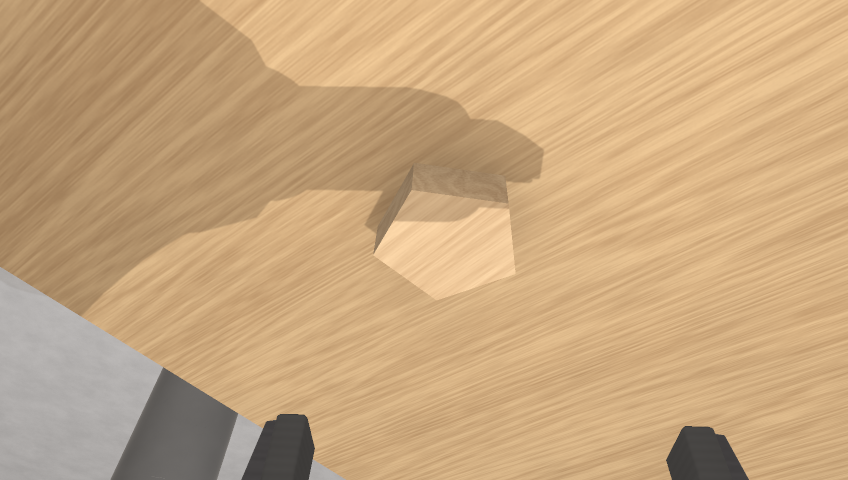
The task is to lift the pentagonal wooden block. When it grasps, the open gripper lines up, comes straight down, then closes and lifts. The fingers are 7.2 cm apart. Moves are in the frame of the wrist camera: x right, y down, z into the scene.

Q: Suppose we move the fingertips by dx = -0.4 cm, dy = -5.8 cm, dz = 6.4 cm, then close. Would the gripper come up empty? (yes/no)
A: no
